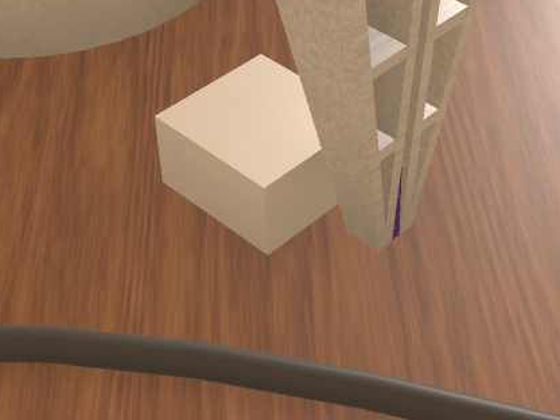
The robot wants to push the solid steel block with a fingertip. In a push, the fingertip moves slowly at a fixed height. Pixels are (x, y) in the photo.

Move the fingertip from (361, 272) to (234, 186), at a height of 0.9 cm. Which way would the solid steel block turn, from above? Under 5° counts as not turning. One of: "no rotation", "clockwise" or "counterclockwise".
clockwise
